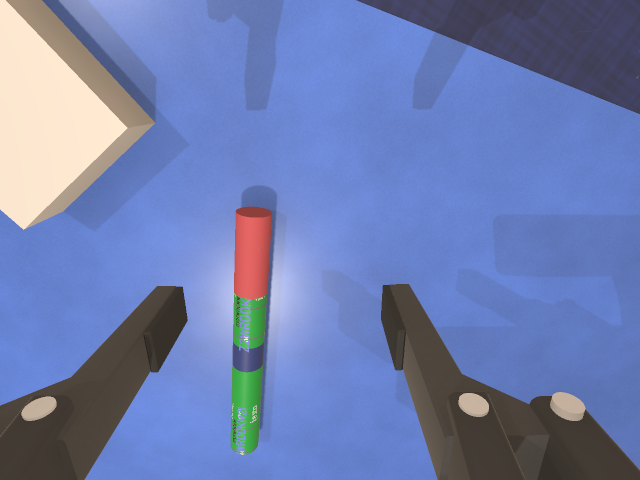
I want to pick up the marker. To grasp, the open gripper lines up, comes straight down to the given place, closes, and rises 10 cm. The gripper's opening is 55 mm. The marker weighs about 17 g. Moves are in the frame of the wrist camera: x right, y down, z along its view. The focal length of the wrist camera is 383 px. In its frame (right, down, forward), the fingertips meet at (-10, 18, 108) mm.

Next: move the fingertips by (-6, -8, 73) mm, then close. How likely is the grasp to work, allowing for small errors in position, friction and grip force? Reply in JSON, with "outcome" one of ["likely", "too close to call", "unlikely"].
{"outcome": "too close to call"}

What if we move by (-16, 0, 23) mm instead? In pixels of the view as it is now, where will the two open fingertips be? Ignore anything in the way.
(164, 292) and (325, 290)
